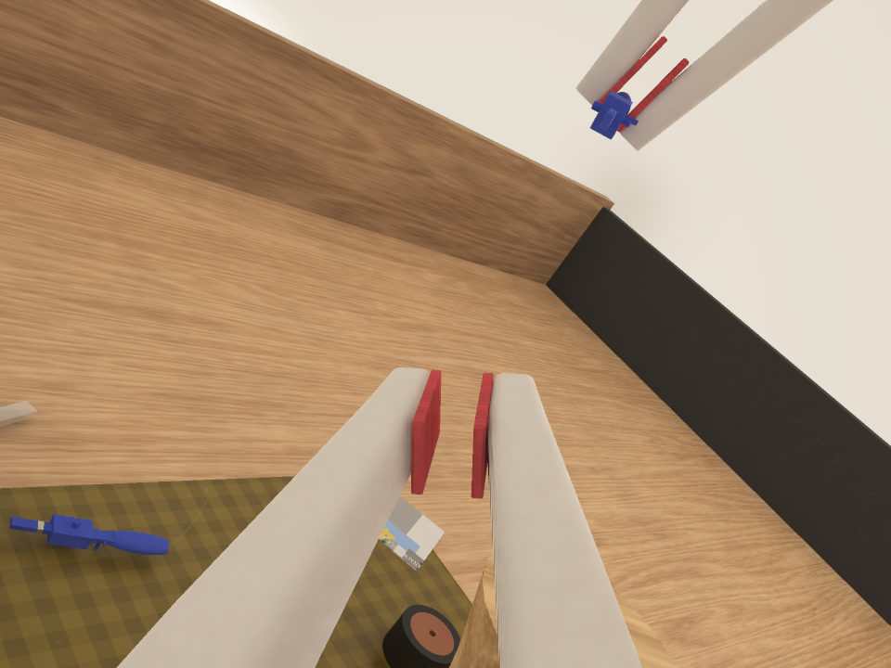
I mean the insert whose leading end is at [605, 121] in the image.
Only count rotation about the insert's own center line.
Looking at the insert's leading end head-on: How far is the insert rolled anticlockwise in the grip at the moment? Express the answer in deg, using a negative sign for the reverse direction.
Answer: 16
